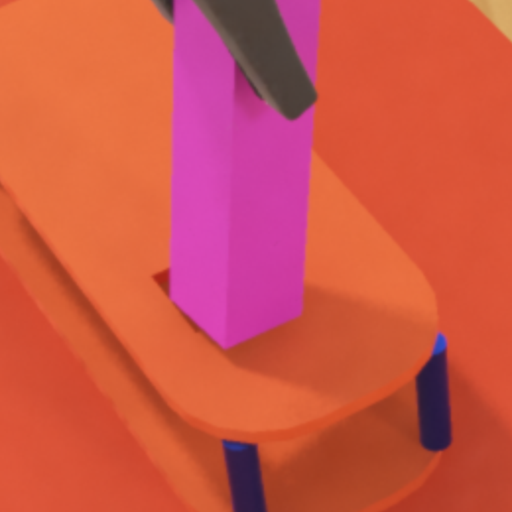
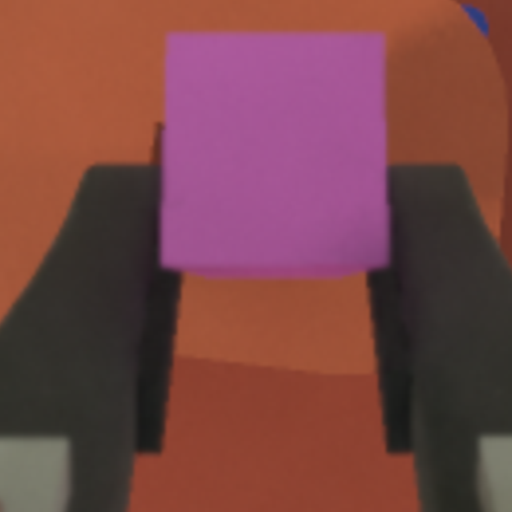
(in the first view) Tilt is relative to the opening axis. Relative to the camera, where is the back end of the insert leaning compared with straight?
Away from the camera
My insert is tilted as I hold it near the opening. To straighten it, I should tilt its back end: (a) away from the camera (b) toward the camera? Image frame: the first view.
b
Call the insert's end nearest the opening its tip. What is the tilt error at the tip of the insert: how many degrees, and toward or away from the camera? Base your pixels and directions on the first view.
5.6° toward the camera
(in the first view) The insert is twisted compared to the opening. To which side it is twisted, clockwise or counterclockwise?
Counterclockwise
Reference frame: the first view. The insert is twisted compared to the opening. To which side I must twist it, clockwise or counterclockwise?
Clockwise
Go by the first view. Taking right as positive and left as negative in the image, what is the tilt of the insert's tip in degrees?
-8.2°
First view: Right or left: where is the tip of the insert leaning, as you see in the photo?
left
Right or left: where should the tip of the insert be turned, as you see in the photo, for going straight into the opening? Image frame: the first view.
right
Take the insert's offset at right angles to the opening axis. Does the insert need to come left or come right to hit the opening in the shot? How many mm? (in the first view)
Left, 2.5 mm
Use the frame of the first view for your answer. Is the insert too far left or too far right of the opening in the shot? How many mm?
Right, 2.5 mm
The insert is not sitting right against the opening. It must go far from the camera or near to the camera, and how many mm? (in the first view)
Far from the camera, by 6.4 mm.
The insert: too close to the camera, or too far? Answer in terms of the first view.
Too close
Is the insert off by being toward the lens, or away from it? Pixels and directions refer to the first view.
Toward the lens, 6.4 mm.
